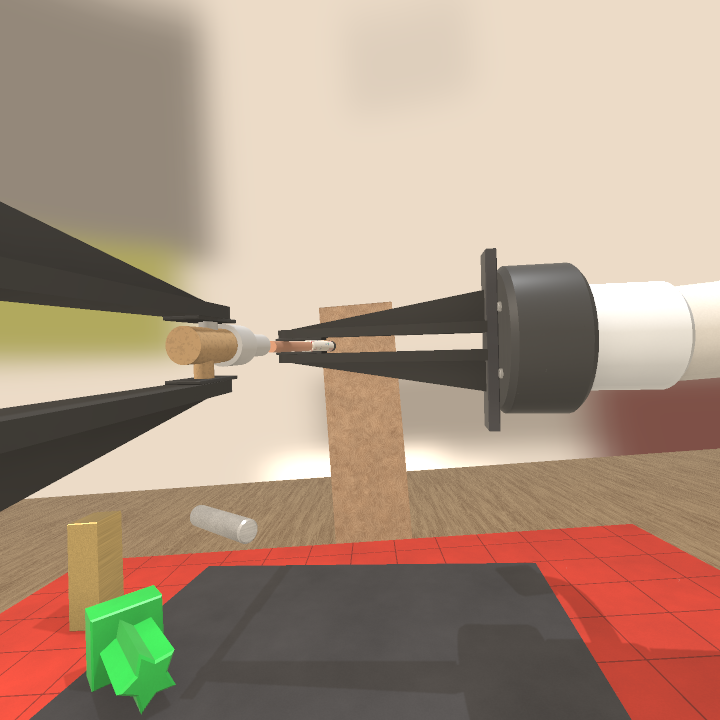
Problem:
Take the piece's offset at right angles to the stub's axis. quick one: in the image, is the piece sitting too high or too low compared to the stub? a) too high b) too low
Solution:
a
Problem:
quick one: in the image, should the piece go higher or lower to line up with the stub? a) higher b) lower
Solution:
b
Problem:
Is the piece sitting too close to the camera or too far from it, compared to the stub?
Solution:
Too close
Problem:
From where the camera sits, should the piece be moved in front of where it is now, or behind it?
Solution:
behind
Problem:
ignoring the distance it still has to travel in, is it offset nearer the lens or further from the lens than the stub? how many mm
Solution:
nearer the lens, 4 mm
